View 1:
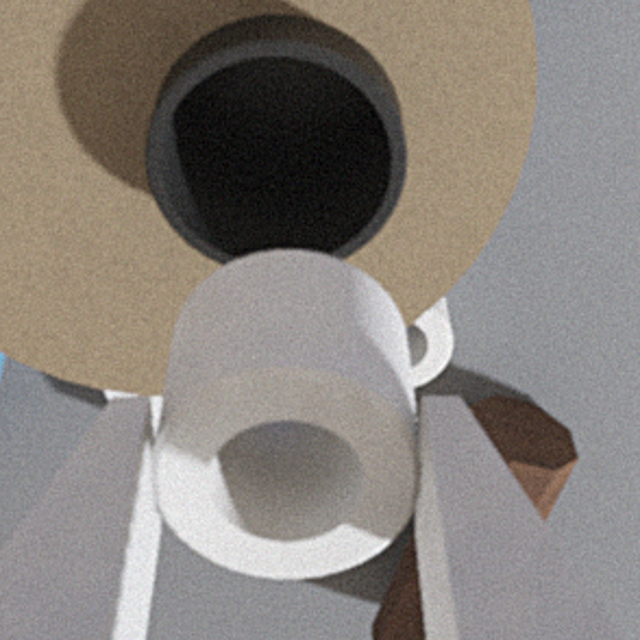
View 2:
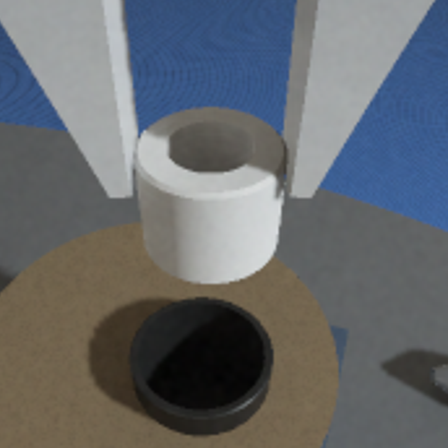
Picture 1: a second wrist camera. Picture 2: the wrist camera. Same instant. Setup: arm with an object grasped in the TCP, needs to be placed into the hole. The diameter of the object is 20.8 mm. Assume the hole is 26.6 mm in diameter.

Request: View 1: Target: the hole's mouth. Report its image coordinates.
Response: (276, 165)

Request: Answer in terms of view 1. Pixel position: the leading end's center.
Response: (289, 351)

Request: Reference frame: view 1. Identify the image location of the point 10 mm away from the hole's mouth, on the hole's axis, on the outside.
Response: (274, 206)

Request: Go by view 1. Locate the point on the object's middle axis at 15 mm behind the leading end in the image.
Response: (287, 461)

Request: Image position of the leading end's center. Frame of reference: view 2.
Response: (210, 233)

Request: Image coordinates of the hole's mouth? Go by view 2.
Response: (201, 353)

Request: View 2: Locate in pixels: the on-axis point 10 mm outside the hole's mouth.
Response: (200, 325)

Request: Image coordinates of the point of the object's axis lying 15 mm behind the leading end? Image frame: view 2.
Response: (210, 160)

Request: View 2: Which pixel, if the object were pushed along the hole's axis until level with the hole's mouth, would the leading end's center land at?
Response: (210, 355)

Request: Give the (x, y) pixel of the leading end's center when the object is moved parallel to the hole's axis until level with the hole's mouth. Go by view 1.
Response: (292, 170)

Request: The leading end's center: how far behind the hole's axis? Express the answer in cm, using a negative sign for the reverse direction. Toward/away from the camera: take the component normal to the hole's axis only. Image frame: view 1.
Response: 0.1
